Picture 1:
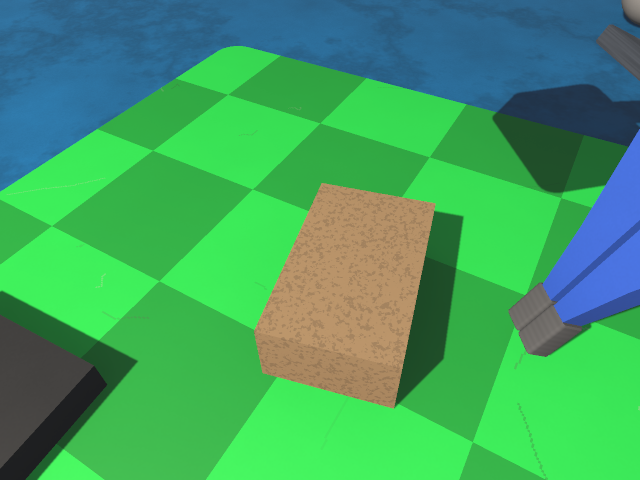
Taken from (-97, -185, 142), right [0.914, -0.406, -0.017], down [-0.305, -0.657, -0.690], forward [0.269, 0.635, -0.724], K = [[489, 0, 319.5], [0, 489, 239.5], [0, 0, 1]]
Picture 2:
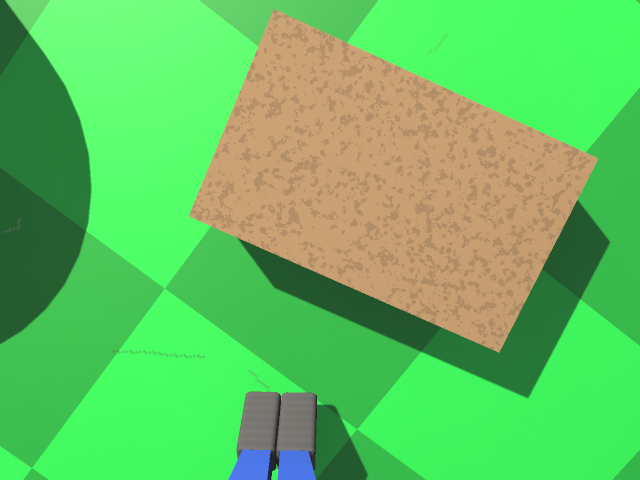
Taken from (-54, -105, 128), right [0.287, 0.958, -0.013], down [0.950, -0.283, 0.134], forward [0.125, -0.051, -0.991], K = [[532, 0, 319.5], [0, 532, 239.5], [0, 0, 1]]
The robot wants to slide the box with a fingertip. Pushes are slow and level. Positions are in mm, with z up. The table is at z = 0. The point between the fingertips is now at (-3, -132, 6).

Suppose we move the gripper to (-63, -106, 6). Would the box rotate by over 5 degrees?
Yes.
